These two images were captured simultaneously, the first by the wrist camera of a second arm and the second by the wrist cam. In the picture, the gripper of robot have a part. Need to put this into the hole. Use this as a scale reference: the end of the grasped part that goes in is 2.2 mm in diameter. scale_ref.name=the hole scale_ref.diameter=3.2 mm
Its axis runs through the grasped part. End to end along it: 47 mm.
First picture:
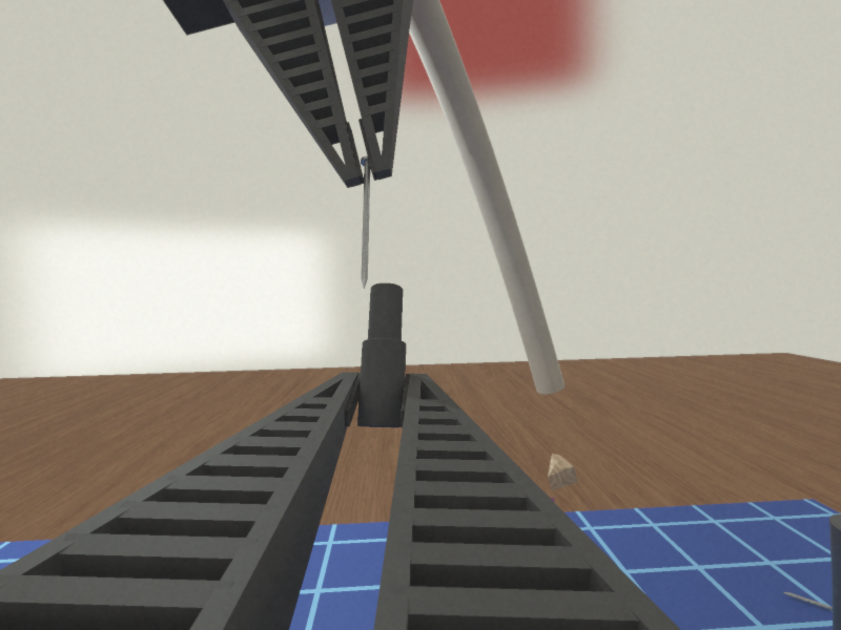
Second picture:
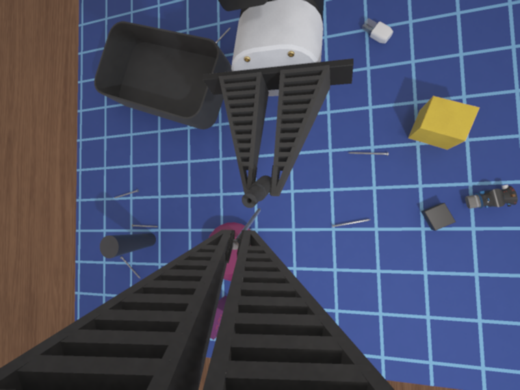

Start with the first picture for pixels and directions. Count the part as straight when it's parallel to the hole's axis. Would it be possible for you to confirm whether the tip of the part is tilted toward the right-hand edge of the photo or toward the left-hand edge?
It is tilted toward the right-hand edge.
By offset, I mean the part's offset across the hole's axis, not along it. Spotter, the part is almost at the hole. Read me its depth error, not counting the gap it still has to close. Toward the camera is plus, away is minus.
-5.0 mm
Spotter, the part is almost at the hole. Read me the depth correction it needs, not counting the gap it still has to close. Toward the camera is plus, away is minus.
+5.0 mm
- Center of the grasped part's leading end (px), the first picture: [364, 288]
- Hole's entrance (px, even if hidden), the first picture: [386, 288]
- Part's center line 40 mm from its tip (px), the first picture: [367, 178]
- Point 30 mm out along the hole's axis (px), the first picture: [390, 201]
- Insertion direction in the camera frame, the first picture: [-0.02, 0.96, -0.28]
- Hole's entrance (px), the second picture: [248, 200]
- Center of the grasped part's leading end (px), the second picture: [260, 208]
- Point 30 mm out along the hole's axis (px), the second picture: [230, 219]
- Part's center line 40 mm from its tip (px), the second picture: [239, 237]
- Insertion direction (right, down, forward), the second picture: [0.29, -0.31, 0.91]
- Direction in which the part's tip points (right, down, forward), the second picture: [0.25, -0.31, 0.92]
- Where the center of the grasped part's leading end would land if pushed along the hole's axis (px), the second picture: [260, 207]
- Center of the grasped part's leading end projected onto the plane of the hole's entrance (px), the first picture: [363, 292]
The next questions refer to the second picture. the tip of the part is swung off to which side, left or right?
left
